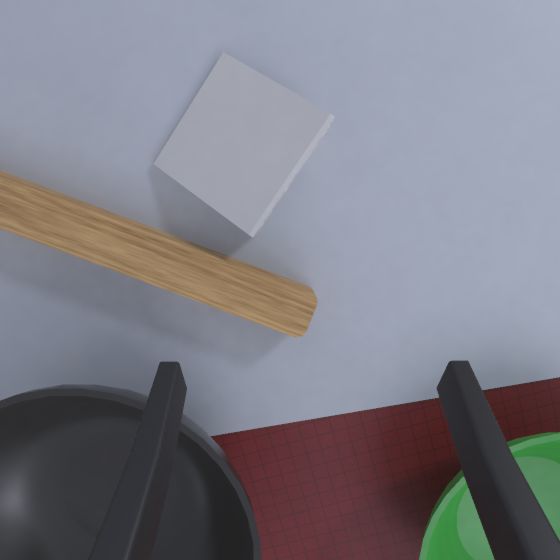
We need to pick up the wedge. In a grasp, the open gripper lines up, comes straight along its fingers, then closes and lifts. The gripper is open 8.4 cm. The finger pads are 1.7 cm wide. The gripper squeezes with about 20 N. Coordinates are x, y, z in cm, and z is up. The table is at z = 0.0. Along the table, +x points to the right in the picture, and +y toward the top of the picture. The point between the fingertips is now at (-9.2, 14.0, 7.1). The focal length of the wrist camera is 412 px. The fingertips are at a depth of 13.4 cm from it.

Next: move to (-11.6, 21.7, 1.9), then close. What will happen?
It slips out of the fingers as they lift.

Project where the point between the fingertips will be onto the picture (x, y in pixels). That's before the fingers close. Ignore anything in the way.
(248, 153)

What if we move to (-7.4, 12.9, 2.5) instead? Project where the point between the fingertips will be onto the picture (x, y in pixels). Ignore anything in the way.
(344, 359)
